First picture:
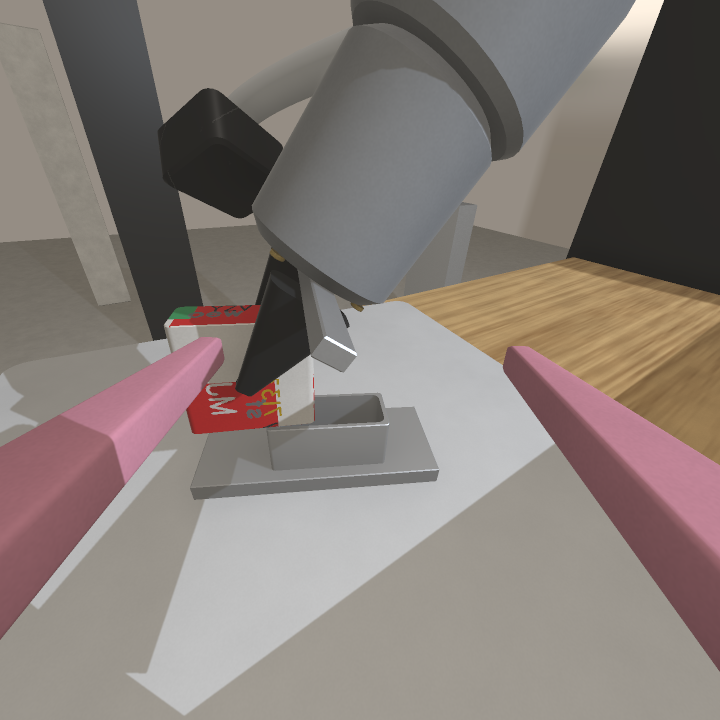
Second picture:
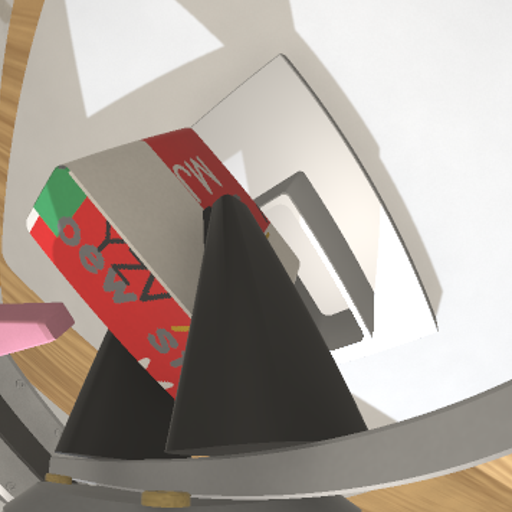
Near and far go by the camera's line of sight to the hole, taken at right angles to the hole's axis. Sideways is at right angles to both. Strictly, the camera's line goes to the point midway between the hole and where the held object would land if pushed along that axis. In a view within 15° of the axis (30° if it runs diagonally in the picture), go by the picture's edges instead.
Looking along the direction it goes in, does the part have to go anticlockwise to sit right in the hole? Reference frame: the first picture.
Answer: No

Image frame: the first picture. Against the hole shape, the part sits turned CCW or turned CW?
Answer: CCW

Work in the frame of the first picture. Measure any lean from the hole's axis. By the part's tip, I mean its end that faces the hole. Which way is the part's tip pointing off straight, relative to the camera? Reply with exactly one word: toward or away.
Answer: toward

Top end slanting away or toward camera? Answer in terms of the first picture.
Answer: away

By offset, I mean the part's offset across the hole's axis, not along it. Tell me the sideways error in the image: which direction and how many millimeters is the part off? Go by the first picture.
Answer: Left, 33.0 mm

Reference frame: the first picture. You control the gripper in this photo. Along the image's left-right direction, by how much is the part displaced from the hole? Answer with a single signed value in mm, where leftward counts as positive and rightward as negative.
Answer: +33.0 mm

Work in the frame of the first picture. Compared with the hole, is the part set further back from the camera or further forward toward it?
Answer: Further forward

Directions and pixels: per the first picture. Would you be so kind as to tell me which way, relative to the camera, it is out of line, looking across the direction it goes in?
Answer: Toward the camera
